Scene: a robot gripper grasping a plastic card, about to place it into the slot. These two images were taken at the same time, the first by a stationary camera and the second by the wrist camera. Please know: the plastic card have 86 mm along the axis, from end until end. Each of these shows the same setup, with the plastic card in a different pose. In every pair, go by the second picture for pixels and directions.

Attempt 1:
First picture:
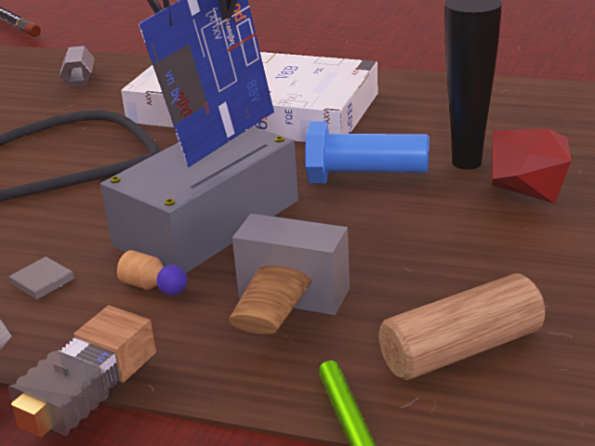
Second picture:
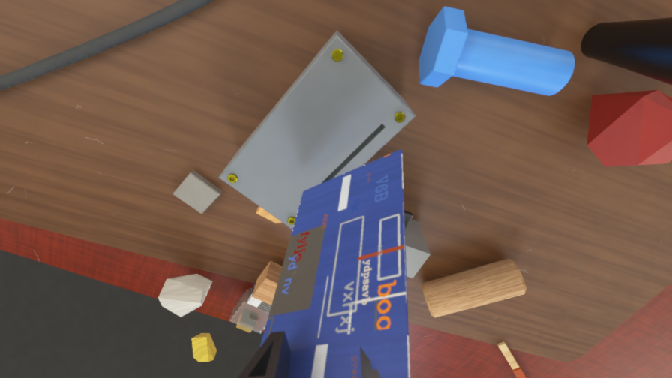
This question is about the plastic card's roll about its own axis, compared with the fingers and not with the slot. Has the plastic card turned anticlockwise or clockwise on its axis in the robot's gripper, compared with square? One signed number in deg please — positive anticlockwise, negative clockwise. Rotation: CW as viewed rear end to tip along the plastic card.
28

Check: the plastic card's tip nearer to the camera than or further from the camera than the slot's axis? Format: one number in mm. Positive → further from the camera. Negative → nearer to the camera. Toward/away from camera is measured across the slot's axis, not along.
-2.2

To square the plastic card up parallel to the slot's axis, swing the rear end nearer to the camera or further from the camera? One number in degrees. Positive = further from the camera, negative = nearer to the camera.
-15

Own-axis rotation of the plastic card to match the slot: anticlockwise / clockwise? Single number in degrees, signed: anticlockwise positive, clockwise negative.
13

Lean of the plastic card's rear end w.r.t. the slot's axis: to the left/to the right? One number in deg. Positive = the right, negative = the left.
-8
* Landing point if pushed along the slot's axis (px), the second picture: (347, 160)
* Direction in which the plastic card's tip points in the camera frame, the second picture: [0.13, -0.70, 0.70]

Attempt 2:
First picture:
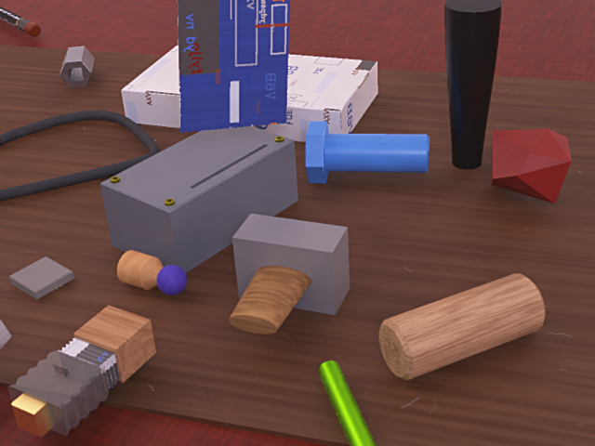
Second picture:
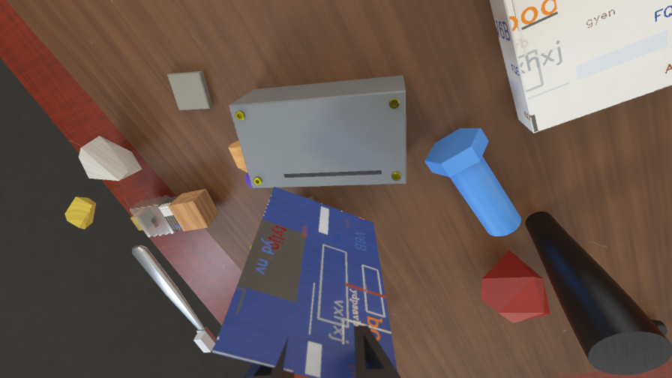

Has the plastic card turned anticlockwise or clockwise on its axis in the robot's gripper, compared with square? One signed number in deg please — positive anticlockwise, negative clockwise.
-30

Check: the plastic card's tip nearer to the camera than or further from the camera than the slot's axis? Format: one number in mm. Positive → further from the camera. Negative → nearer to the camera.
5.5

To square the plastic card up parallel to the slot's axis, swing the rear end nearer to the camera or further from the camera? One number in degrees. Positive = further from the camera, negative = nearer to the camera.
3

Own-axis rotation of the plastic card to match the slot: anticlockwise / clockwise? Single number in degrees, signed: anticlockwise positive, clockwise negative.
30

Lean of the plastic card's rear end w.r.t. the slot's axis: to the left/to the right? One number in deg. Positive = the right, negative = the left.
7
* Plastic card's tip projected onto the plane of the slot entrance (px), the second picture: (332, 183)
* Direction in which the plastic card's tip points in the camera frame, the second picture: [0.01, -0.49, 0.87]

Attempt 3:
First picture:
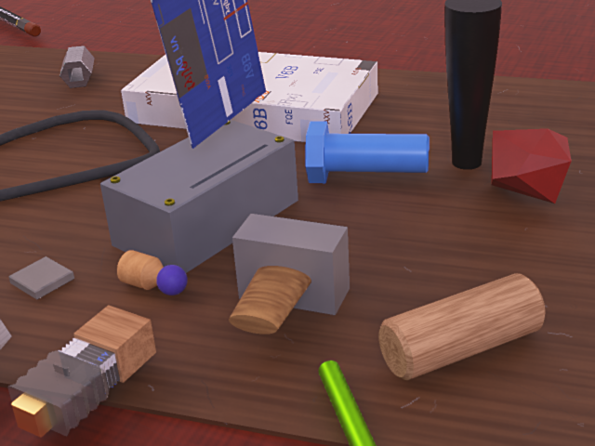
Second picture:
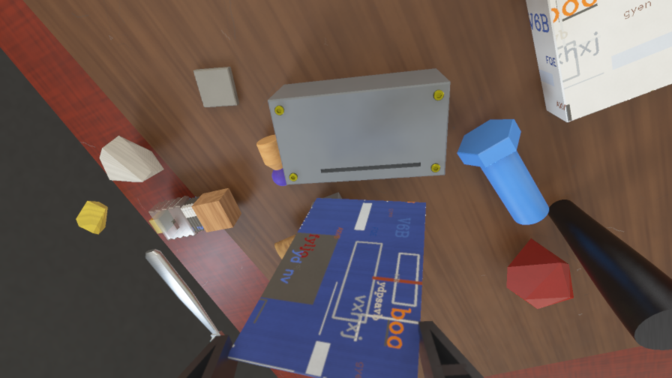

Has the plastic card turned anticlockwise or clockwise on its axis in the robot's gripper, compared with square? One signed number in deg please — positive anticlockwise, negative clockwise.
0

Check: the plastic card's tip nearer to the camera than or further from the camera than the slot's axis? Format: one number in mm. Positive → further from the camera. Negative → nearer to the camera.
4.5

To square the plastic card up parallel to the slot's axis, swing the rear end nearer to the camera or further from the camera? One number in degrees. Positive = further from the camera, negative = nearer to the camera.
-2

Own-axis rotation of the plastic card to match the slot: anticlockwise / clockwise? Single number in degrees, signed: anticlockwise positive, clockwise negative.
0

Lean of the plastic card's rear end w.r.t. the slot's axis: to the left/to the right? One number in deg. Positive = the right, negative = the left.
-10
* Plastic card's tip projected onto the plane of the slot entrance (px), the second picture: (368, 175)
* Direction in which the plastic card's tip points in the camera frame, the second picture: [0.26, -0.52, 0.81]

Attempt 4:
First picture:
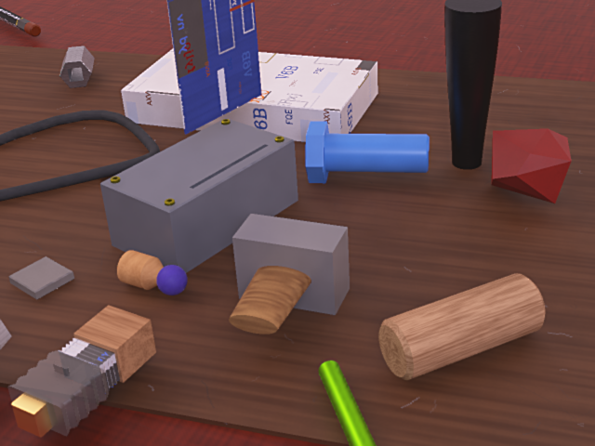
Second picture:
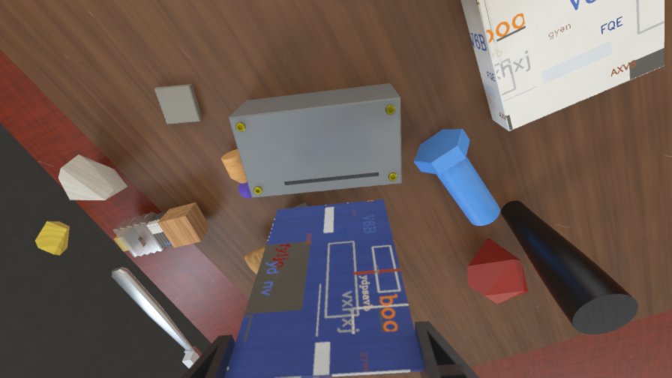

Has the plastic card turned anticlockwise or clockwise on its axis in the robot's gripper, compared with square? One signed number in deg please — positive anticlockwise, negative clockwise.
0

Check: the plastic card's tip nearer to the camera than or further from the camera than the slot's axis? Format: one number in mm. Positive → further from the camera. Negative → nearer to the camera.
0.0

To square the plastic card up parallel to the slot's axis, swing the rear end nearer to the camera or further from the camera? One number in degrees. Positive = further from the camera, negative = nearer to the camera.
0

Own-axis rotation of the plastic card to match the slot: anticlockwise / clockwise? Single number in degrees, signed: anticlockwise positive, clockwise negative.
0

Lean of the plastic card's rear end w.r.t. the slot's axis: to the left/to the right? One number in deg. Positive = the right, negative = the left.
0
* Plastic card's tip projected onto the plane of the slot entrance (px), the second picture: (331, 178)
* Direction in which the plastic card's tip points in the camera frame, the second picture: [0.01, -0.49, 0.87]

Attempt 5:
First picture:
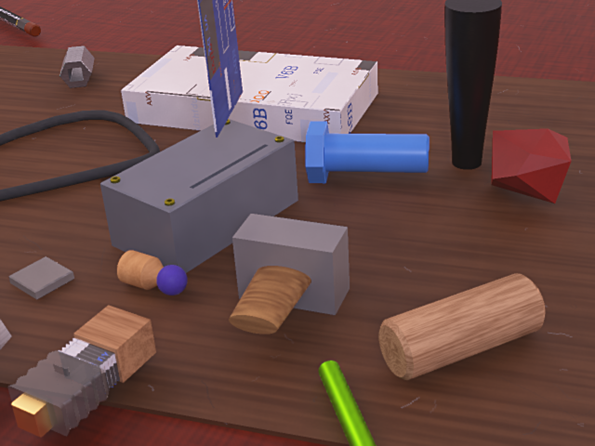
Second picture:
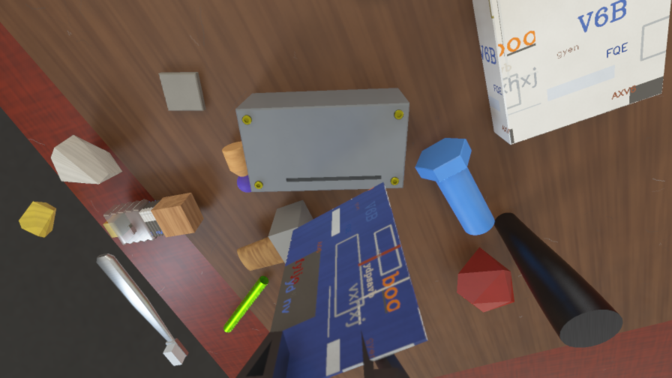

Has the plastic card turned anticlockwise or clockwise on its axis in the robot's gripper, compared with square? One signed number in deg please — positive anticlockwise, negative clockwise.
25

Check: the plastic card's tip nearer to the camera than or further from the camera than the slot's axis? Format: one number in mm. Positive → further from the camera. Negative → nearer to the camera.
1.7

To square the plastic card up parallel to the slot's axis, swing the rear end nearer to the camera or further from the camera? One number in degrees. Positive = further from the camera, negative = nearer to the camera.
2

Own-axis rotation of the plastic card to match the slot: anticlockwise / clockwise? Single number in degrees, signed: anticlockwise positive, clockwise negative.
-30

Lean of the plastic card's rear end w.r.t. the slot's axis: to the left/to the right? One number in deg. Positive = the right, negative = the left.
0
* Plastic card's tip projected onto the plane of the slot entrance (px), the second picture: (337, 181)
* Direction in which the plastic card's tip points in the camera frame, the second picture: [0.01, -0.47, 0.88]
